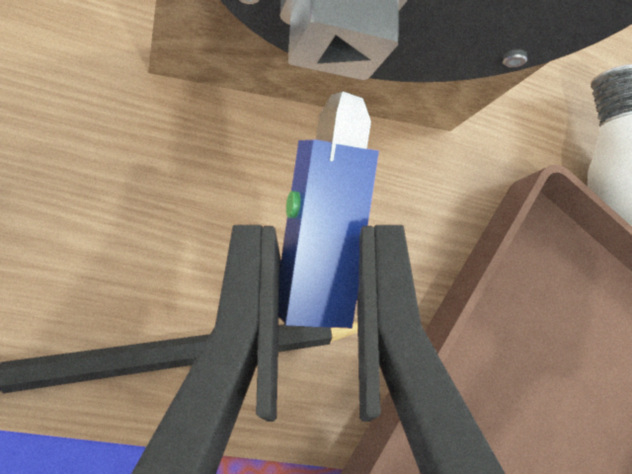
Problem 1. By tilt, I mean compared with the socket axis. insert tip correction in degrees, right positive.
-6.6
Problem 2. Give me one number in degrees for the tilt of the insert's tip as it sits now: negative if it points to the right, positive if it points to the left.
-6.6°
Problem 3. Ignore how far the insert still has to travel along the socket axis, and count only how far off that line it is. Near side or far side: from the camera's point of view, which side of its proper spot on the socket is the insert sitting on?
Near side
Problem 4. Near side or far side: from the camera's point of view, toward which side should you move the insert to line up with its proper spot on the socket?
Far side
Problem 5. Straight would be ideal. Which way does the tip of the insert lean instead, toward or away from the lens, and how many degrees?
Toward the lens, 18.7°
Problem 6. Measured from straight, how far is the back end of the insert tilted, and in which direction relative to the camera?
18.7°, away from the camera
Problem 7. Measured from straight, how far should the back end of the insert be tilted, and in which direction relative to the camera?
18.7°, toward the camera
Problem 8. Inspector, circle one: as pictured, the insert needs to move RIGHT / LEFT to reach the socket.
Left
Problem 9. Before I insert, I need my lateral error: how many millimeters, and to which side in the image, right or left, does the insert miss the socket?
1.0 mm, right
